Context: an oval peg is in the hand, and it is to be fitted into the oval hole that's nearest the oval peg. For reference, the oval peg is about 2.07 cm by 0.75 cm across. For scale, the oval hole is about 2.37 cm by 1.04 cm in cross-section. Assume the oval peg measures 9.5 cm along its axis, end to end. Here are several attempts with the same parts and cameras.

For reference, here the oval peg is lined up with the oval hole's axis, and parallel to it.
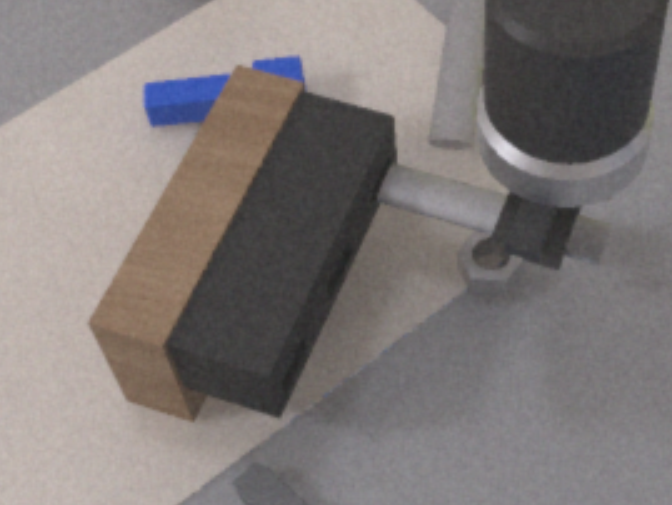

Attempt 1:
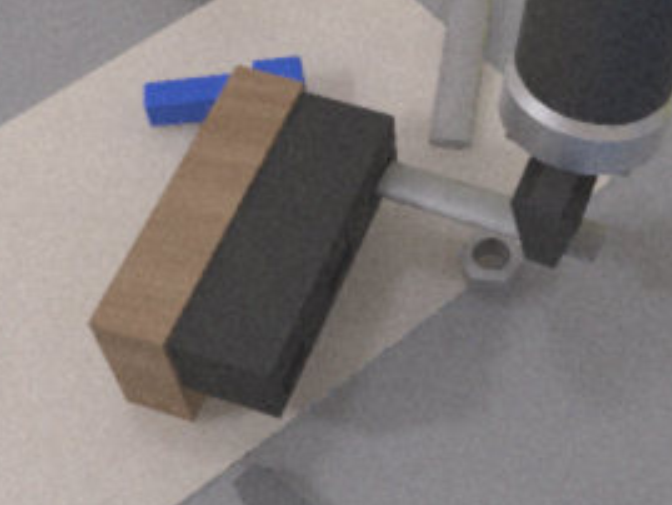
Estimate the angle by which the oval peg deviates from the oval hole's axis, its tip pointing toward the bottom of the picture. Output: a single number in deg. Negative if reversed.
-1
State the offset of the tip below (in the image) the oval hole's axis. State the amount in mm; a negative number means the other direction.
-1.7
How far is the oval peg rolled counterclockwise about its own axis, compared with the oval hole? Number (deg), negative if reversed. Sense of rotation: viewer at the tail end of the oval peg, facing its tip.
-7
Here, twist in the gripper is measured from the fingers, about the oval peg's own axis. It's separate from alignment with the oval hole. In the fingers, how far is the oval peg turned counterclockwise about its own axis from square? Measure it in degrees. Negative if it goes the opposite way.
5
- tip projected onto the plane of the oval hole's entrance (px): (383, 177)

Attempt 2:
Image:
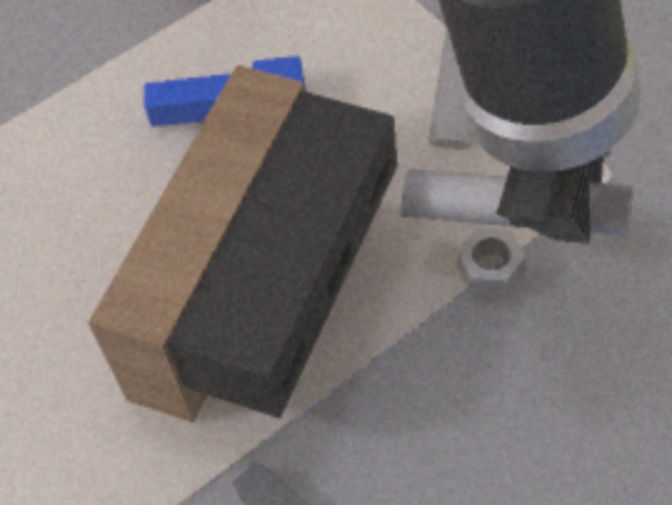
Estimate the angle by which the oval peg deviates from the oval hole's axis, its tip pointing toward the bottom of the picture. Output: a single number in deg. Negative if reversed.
11
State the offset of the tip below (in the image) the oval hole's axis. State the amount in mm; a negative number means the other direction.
1.9
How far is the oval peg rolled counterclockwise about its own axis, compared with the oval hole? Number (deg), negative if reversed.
27
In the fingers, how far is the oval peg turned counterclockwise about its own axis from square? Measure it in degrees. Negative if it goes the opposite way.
27
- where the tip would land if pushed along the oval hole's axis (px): (381, 186)

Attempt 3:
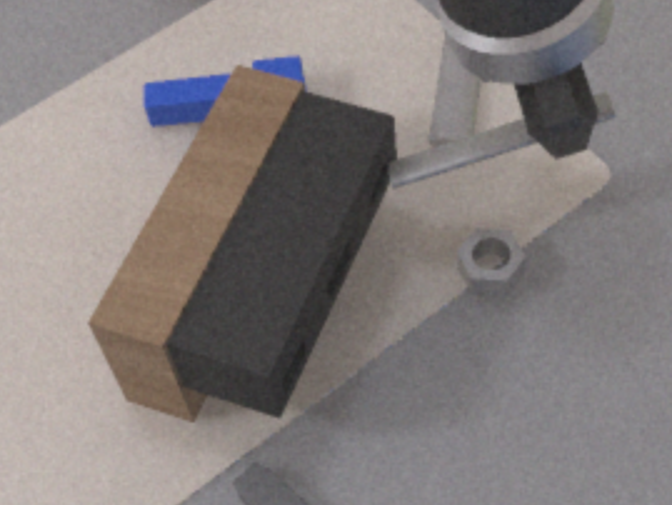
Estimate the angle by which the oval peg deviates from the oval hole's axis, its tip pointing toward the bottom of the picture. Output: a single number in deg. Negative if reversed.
33
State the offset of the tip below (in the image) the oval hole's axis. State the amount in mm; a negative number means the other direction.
-3.4
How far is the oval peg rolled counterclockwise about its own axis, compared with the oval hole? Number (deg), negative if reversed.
-23
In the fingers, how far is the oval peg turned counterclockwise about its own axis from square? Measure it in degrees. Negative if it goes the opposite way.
-23
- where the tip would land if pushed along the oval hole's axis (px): (381, 172)

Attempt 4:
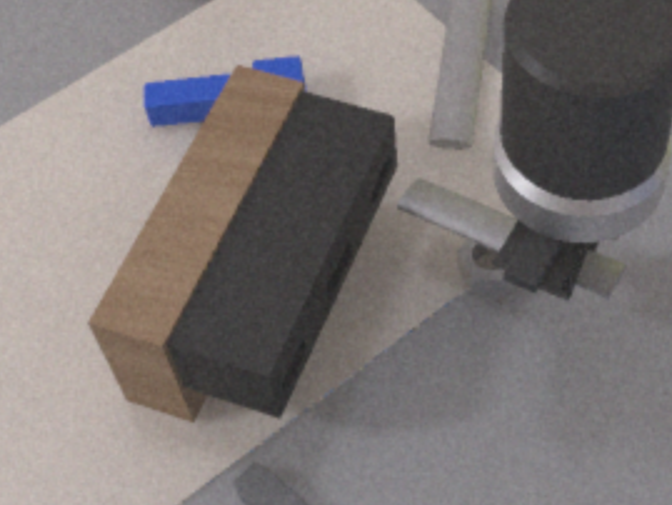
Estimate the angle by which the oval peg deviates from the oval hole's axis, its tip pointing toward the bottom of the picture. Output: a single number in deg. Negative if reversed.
-7
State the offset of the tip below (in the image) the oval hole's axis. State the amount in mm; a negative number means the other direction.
1.7
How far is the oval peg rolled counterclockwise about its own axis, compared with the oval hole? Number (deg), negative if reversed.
-13
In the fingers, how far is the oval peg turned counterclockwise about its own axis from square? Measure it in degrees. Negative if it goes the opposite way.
-13
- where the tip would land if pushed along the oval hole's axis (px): (381, 185)

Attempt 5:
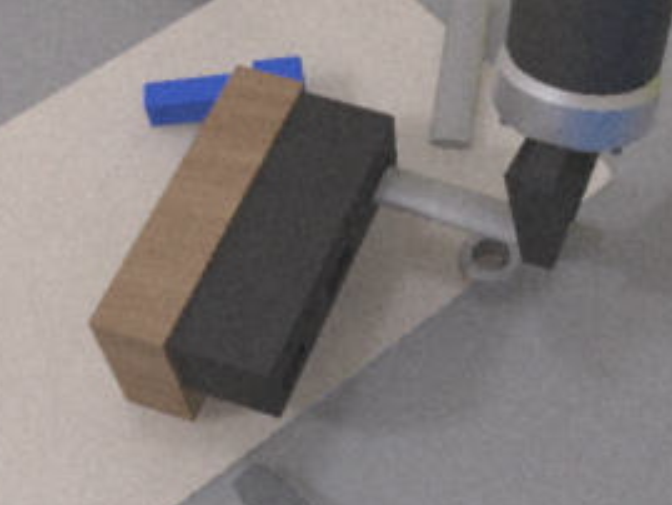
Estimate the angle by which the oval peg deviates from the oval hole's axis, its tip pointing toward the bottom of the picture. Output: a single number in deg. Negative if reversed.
-1
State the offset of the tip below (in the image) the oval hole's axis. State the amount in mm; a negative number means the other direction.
0.9
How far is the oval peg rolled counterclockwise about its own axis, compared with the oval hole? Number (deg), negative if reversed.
-4
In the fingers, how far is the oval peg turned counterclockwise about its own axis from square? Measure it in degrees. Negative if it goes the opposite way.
17
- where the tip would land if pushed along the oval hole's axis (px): (380, 183)

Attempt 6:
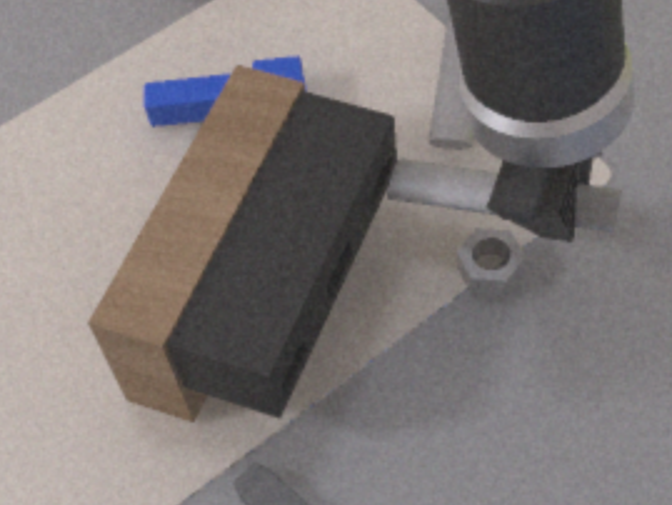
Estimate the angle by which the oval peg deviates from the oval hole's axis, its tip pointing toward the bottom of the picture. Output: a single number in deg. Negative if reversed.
7
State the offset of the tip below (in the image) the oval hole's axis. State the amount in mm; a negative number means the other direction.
-2.4
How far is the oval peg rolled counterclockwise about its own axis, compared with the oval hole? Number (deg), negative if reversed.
3
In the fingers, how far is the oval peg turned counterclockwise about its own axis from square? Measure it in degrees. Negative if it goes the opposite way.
3
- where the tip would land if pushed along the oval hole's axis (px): (385, 176)

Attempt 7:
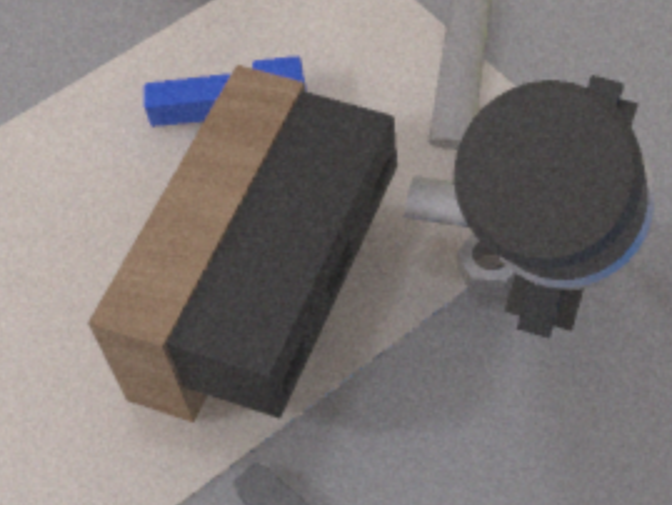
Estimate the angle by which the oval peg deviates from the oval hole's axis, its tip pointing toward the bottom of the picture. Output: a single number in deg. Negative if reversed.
7
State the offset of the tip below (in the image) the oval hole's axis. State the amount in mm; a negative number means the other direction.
3.0
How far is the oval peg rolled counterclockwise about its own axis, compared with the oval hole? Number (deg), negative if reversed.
3
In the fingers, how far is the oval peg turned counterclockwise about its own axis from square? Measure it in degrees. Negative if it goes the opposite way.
-26
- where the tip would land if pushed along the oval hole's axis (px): (381, 188)
